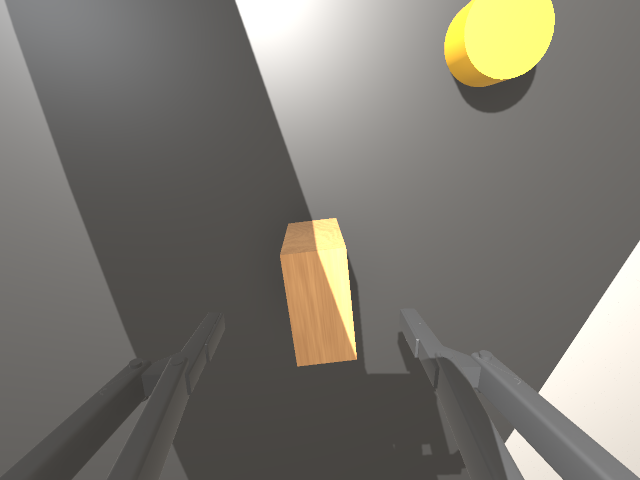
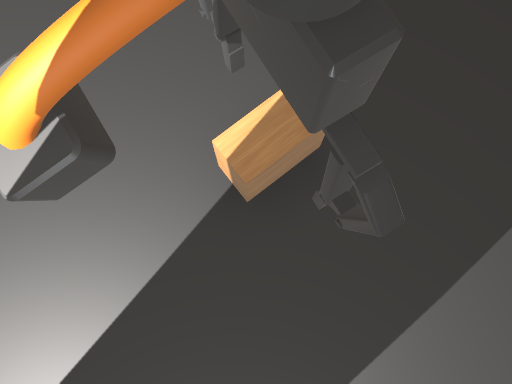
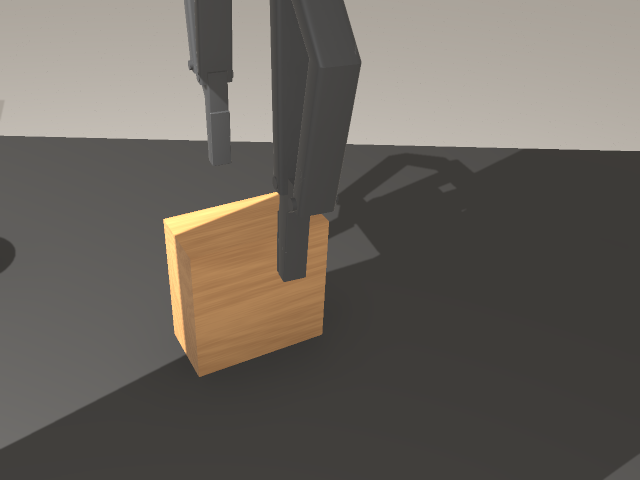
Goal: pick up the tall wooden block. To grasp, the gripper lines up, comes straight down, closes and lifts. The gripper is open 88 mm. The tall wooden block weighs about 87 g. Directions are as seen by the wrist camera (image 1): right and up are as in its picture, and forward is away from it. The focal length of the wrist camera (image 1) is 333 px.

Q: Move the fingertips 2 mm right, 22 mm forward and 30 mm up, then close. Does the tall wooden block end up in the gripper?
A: Yes

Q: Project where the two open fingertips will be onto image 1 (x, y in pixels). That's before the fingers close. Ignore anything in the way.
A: [239, 258] and [393, 256]

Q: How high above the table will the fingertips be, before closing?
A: 45 mm

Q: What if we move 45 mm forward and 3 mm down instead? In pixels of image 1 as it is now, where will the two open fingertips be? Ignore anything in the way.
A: [244, 308] and [382, 305]

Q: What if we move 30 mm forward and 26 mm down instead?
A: [239, 351] and [387, 348]
